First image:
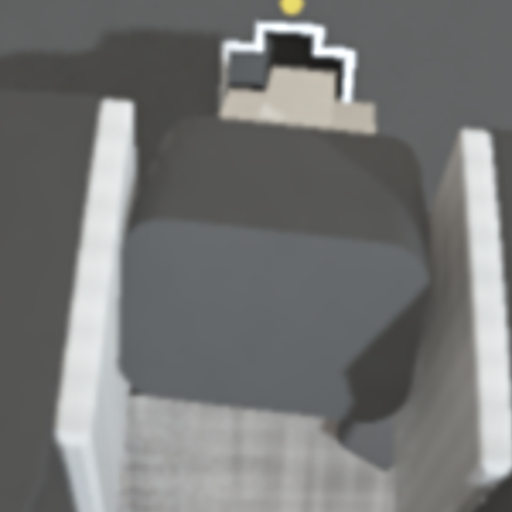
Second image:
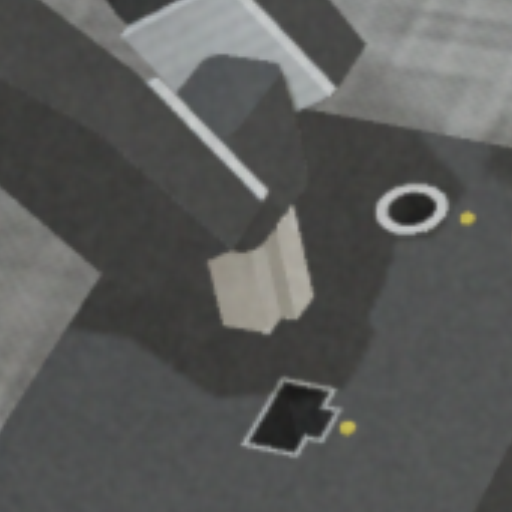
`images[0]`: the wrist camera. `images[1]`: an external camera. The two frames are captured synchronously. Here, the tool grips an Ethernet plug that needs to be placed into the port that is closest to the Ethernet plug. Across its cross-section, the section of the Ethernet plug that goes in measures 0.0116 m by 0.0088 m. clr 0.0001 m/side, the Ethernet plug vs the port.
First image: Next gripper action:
Swing the Ethernet plug's tail end 5° right and 3° up in the image, pivoting on its leading end. Shift the Ethernet plug 0.07 cm down in the image. Then push it straight in.
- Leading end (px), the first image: [298, 134]
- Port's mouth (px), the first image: [286, 85]
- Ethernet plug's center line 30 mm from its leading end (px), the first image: [272, 300]
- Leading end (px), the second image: [267, 303]
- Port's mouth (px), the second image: [289, 417]
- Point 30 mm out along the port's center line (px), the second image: [250, 254]
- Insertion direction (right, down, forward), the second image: [0.03, 0.68, 0.73]
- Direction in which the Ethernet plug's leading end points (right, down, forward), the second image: [0.06, 0.75, 0.66]
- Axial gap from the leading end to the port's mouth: 2.15 cm
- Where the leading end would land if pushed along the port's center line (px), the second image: [294, 418]
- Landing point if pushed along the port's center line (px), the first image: [287, 78]
